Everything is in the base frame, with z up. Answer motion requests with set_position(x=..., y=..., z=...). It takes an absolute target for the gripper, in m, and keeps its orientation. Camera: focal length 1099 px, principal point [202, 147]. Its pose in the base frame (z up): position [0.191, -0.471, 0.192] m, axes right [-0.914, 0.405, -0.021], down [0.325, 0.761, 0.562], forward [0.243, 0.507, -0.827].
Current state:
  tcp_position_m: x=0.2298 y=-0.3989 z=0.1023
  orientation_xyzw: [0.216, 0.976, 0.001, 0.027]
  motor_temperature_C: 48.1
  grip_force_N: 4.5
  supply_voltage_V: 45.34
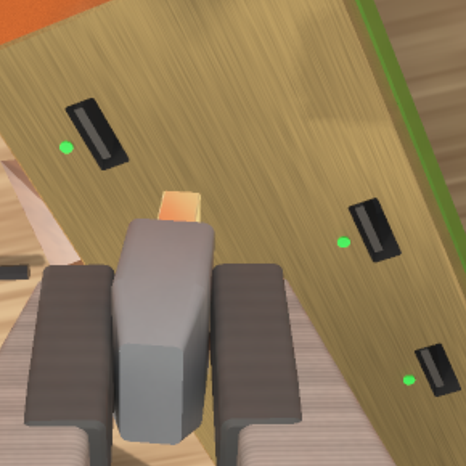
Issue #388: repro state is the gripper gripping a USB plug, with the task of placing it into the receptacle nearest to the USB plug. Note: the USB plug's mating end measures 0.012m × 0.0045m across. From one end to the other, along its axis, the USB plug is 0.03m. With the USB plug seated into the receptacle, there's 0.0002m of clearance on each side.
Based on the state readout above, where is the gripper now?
x=0.2298 y=-0.3989 z=0.1023
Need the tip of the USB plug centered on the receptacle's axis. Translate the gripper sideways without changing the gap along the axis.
set_position(x=0.2446, y=-0.3990, z=0.1023)
